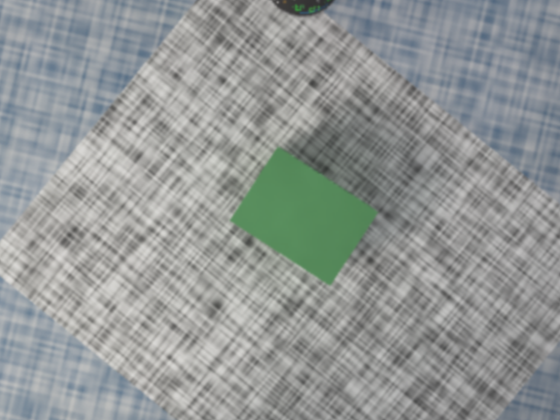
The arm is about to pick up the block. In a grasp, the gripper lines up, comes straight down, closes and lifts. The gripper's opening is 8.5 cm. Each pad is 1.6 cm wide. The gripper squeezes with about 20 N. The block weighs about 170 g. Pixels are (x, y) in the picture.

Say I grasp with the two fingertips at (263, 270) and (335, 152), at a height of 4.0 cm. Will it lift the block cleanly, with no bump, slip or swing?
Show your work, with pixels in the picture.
Way in: clear.
The fingers overlap it by 0.9 cm from their tips.
Width at the pads: 5.2 cm
Once gripped, the pads press on it head-on.
Weight: about 170 g
Center of mass: (304, 212), 0.4 cm horizontally from the middle of where it's gripped
The pads can hold that.
Answer: Yes
